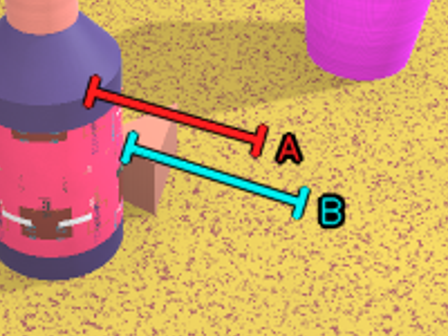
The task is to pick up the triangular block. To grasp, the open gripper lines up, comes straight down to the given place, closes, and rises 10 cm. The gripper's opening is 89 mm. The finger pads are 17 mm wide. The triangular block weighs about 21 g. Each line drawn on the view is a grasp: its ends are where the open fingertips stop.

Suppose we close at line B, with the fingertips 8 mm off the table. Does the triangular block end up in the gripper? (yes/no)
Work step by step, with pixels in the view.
Open fingertips: (129, 147) and (300, 202)
Way in: clear.
The fingers overlap it by 24 mm from their tips.
Width at the pads: 16 mm
Once gripped, the pads press on it about 20° from head-on.
Weight: about 21 g
Center of mass: (143, 159), 13 mm horizontally from the middle of where it's gripped
The pads can hold that.
Answer: yes
